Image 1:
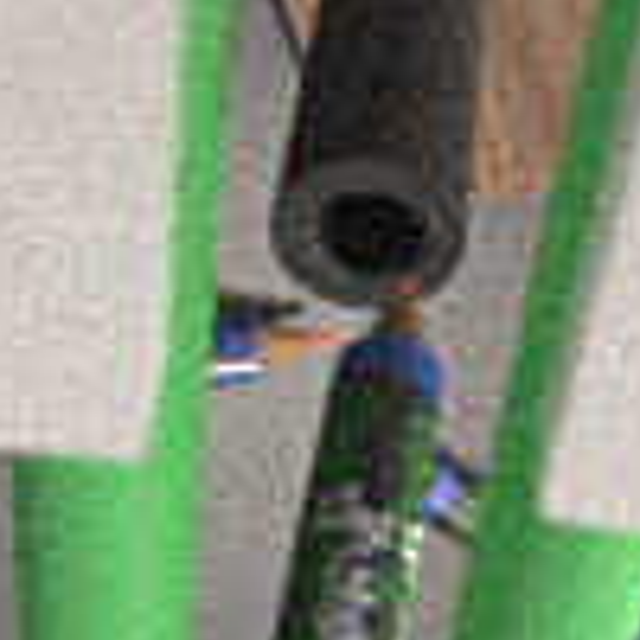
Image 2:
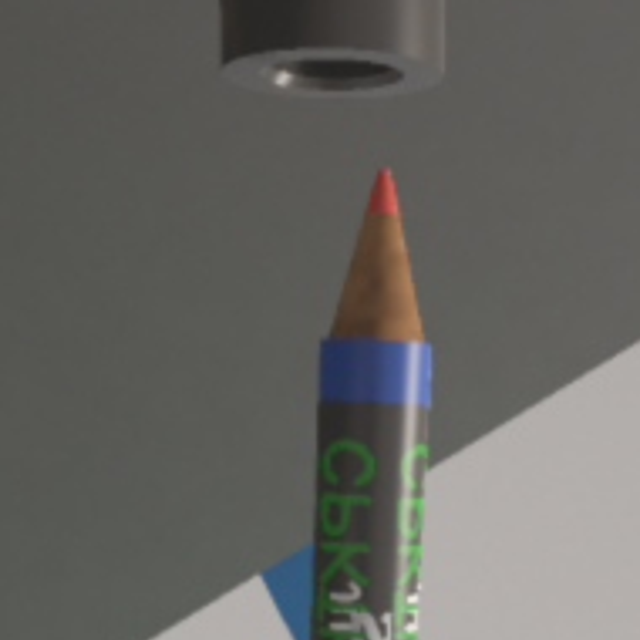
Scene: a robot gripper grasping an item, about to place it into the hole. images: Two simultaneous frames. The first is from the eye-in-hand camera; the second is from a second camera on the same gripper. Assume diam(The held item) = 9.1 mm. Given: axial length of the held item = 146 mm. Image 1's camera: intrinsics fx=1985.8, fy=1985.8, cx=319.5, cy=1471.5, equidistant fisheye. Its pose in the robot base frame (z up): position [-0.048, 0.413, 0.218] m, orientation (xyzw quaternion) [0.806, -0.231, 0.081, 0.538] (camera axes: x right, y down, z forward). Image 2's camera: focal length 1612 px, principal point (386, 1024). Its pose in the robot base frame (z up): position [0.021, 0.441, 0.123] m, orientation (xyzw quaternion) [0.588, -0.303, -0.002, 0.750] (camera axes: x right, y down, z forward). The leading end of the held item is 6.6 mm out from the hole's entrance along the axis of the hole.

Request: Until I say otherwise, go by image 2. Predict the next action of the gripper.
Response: Tilt the item's back end 2 degrees right, pivoting on its leading end. Move the item 4 mm left. Then slide it straight in.

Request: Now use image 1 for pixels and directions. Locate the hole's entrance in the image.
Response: (367, 237)

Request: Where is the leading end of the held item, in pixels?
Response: (407, 285)

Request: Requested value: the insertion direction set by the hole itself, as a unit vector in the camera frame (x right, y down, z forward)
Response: [0.10, -0.95, 0.30]

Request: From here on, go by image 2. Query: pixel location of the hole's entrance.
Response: (332, 75)

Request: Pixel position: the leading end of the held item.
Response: (383, 170)

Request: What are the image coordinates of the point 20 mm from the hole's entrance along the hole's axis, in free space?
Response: (333, 356)

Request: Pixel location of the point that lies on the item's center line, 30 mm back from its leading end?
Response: (365, 569)

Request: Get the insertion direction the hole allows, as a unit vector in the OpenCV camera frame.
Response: [0.01, -0.94, -0.33]

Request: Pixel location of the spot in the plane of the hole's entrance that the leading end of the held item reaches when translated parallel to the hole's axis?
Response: (383, 74)

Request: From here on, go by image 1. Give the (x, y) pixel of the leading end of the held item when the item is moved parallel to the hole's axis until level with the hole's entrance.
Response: (413, 240)
